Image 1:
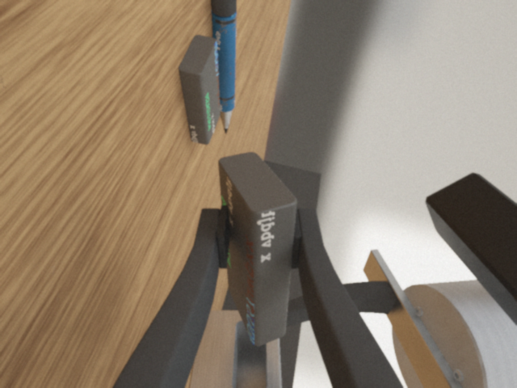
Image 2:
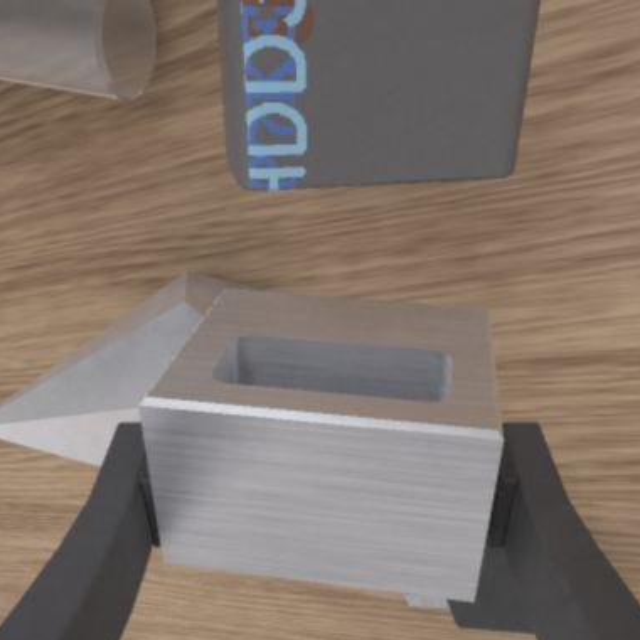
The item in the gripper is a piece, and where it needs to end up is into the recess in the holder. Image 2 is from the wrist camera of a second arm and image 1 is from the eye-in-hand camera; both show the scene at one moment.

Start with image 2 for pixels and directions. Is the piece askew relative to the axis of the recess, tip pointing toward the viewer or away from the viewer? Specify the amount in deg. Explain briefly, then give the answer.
If it were straight, the piece would be seen about 77° from end-on
It's seen about 77° from end-on
Its tail end leans 77 - 77 = 0°
=> 0°

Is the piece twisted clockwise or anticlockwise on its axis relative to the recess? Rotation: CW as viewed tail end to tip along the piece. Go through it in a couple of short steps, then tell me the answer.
Across its tip, its midline runs from x=235, y=176 to x=491, y=164
Matched to the recess, that would run from x=239, y=163 to x=505, y=177
So it's rolled about 23° anticlockwise
=> anticlockwise

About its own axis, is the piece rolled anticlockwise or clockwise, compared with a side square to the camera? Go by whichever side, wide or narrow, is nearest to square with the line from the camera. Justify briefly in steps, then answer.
Across its tip, its midline runs from x=235, y=176 to x=491, y=164
Square to the camera, that would run from x=236, y=166 to x=504, y=174
So it's rolled about 18° anticlockwise
=> anticlockwise

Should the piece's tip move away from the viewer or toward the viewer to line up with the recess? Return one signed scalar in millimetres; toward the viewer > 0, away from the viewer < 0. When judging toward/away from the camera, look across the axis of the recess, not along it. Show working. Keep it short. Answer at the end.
Image 2: tip at x=369, y=170, recess at x=334, y=366
Image 1: tip at x=255, y=308, recess at x=250, y=352
Let g be the gap along the axis, d the offset away from image 2's camera, and s the offset to the right in image 2
s ≈ 3.5 mm
In image 2 it looks 22.2 mm out along the axis: 0.88 g + 0.48 d - 0.01 s = 22.2
In image 1 it looks 2.4 mm across the axis (right is positive): -1.0 d - 0.07 s = 2.4
Solving: g = 26.7 mm, d = -2.6 mm
=> -2.6

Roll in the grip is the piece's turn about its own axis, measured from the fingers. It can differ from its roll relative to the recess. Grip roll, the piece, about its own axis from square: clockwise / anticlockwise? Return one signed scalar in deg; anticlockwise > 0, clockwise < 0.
23
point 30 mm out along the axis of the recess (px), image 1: x=249, y=311
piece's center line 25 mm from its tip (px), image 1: x=254, y=265
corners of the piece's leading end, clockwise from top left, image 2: x=228, y=163, x=469, y=152, x=517, y=177, x=244, y=192
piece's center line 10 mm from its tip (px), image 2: x=373, y=72
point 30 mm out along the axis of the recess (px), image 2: x=338, y=134
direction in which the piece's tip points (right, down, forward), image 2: [-0.01, 0.85, 0.53]
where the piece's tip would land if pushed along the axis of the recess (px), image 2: x=360, y=376
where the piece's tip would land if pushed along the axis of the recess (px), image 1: x=255, y=344

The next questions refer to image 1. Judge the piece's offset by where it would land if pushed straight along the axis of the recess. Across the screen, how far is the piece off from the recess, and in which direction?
2.3 mm to the right

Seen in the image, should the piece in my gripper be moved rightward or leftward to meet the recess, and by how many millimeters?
Leftward, 2.3 mm
